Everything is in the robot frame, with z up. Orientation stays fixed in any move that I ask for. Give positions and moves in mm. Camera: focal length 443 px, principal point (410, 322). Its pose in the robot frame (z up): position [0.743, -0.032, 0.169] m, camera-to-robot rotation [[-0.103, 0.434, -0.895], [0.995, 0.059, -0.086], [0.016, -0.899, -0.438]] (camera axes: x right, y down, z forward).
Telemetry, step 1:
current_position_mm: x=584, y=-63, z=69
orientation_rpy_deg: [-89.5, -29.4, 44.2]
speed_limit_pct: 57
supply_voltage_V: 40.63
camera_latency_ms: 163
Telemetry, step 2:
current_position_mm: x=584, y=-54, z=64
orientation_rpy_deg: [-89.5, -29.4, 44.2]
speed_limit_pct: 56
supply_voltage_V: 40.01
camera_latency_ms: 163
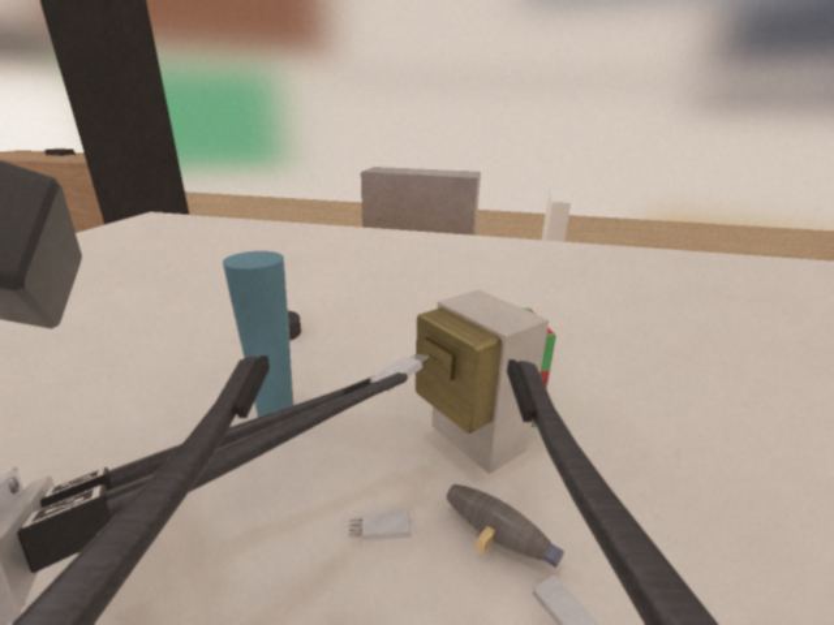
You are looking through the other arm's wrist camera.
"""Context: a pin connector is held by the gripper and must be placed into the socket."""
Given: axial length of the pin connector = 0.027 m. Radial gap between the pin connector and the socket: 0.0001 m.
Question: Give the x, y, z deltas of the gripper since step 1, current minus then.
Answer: x=0, y=9, z=-5
